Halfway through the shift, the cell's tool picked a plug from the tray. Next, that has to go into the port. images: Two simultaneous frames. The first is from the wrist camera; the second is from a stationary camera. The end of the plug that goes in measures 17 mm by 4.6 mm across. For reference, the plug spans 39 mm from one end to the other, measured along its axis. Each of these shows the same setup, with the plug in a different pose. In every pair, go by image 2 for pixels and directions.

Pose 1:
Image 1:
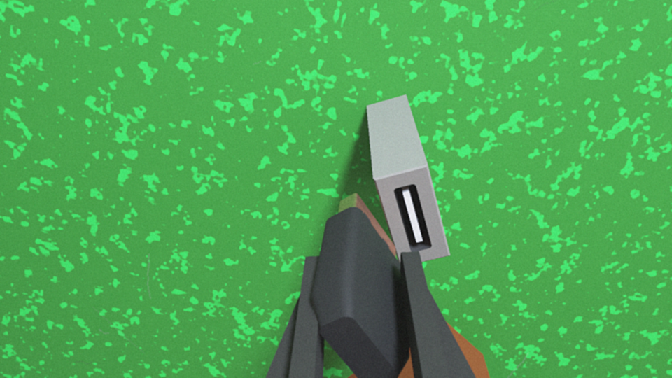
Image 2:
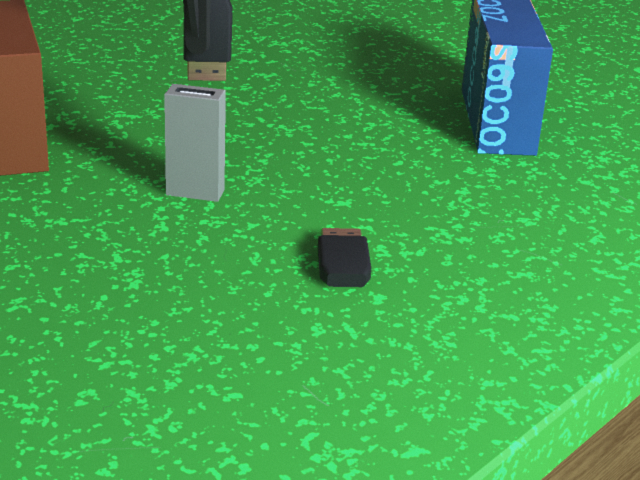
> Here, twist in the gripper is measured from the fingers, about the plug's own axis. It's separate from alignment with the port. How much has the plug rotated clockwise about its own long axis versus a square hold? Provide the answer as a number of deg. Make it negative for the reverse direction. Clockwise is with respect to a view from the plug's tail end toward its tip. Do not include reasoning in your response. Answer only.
-30
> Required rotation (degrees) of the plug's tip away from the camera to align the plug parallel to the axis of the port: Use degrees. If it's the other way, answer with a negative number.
+4
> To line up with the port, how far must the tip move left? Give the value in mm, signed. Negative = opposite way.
+5.0
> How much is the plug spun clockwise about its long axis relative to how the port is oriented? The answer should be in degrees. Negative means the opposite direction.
-17
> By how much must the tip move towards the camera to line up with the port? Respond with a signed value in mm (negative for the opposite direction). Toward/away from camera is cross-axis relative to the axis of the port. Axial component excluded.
+8.9
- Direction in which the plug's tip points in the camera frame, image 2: [-0.06, 0.90, 0.44]

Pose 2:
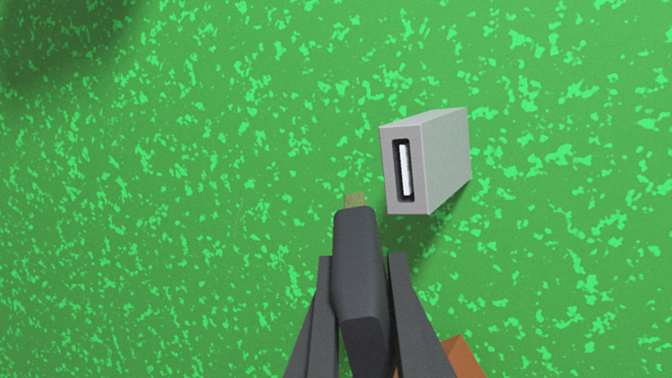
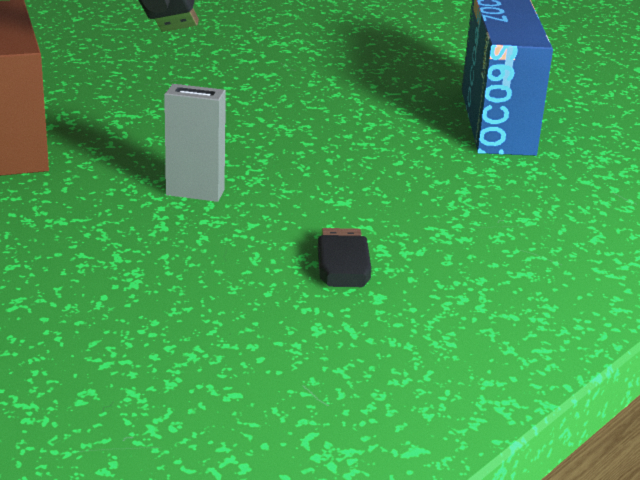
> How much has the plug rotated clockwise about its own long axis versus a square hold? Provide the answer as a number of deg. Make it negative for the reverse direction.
-8
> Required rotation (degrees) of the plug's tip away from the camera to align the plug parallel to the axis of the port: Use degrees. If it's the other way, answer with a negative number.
-18
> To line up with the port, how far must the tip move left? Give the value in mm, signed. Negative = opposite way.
-6.3
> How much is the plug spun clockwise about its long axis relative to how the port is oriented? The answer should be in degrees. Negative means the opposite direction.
-1
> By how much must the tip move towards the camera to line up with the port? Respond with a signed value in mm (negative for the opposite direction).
+2.0
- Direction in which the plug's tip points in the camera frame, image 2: [0.32, 0.61, 0.73]

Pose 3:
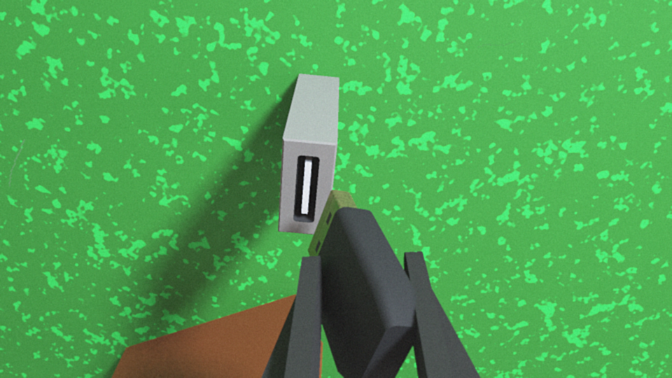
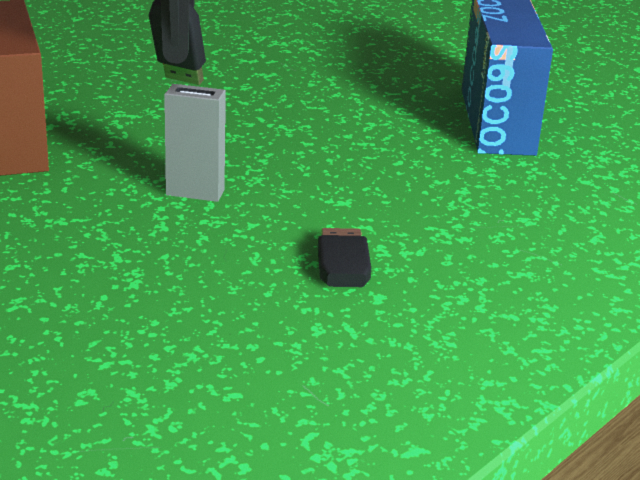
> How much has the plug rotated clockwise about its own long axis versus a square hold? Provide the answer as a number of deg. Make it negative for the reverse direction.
+24
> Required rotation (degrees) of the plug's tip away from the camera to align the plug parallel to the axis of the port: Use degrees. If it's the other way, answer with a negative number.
-15
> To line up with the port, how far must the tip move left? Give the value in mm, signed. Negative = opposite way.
-4.6
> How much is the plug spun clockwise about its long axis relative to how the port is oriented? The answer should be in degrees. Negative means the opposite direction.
+14
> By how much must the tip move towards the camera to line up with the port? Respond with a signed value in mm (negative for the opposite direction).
-4.5
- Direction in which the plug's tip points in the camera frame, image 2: [0.06, 0.70, 0.71]

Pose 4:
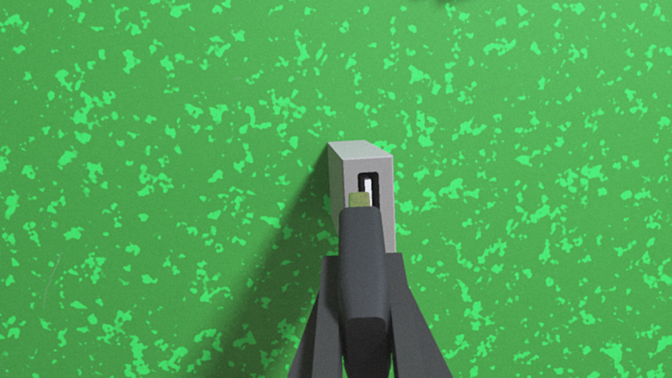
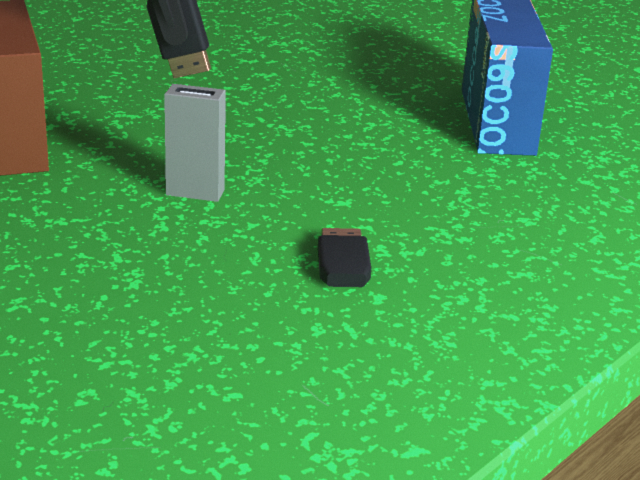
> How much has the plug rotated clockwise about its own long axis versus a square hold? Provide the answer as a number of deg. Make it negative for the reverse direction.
0
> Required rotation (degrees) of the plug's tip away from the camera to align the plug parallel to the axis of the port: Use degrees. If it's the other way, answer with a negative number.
+11
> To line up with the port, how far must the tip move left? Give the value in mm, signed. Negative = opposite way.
-1.2
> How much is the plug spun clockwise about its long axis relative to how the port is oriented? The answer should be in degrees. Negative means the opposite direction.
-1
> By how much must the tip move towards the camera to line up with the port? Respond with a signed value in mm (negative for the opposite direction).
+3.5
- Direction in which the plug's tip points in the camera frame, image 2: [0.25, 0.91, 0.34]
